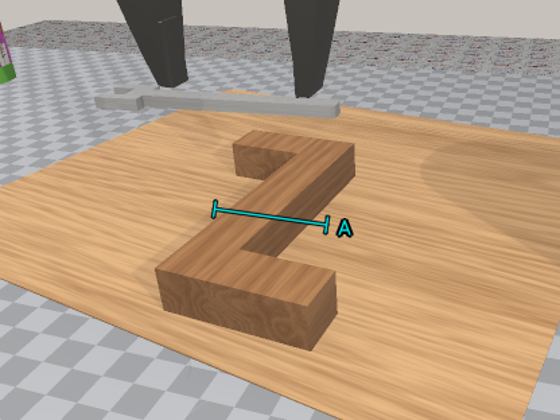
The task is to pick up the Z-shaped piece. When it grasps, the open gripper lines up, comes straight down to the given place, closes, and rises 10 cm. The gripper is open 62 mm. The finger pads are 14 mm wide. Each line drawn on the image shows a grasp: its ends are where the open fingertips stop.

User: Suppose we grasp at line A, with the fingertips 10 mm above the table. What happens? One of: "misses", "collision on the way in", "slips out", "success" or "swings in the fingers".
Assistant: success
